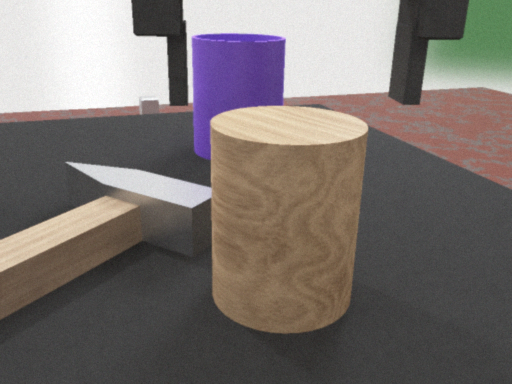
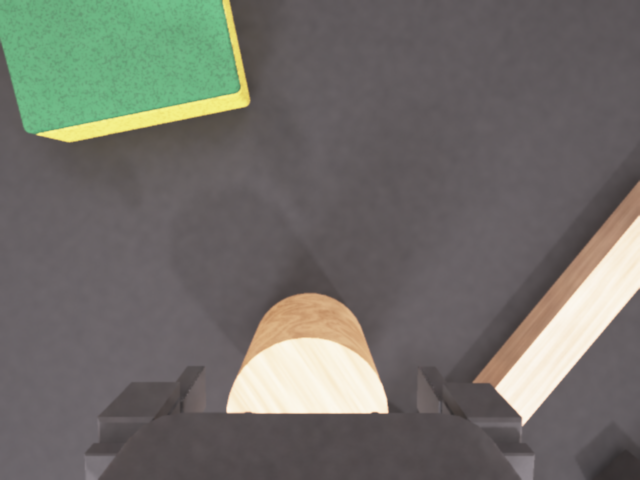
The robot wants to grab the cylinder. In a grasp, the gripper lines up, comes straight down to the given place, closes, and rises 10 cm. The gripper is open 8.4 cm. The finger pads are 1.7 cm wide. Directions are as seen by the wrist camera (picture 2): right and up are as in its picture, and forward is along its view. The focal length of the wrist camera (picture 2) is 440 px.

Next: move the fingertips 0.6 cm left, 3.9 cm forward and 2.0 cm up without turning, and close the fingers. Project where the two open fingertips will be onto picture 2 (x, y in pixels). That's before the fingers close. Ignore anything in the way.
(214, 318) and (387, 319)

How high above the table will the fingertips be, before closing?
6.0 cm

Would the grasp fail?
Yes

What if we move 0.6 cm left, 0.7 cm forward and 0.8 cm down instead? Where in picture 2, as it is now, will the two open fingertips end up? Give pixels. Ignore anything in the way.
(196, 400) and (399, 400)

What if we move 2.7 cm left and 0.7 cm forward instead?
(145, 380) and (349, 381)
